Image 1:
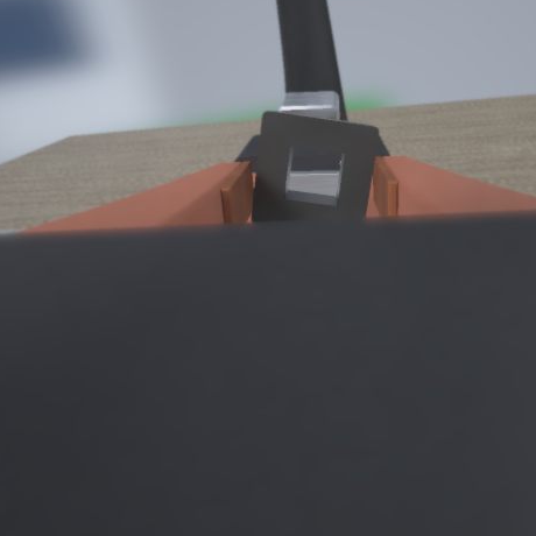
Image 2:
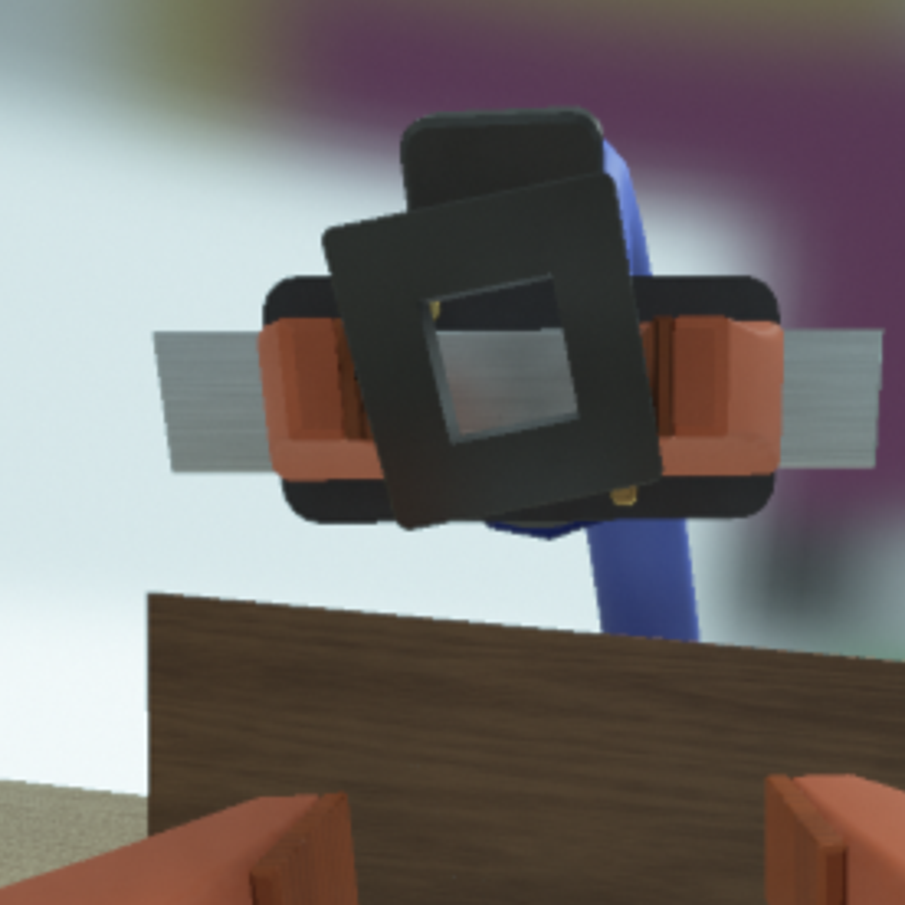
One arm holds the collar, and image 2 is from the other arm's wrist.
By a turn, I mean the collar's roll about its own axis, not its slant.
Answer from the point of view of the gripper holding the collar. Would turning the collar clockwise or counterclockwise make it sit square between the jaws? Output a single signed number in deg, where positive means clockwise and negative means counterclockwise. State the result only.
-10

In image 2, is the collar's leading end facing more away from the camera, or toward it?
toward
